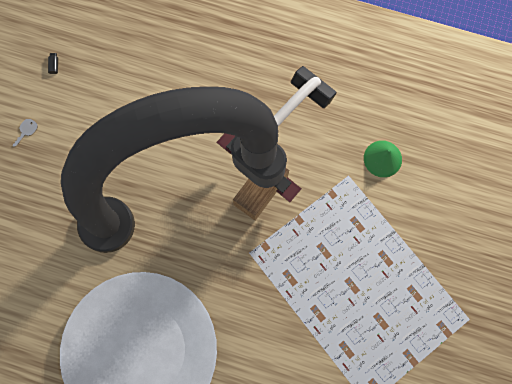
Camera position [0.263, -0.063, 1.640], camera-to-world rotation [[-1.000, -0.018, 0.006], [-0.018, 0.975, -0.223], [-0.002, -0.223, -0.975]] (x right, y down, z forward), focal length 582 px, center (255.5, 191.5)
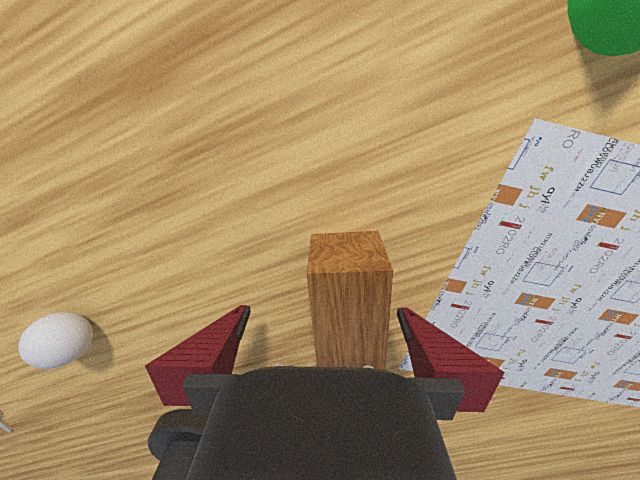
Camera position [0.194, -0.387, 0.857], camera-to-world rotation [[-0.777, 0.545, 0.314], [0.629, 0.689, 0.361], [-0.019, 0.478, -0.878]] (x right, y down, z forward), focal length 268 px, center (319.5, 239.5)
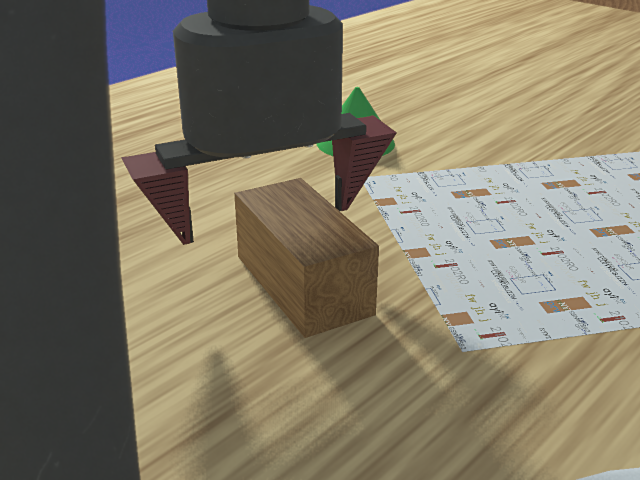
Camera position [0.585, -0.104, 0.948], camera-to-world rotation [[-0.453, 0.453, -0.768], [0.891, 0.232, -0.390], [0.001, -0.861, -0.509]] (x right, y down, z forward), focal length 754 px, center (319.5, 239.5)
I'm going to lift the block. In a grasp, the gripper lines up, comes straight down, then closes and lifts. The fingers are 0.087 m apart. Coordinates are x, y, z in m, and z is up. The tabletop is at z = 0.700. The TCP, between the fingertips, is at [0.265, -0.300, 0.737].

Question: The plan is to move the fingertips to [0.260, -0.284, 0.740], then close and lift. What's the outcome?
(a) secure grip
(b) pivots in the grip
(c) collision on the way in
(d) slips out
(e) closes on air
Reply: a
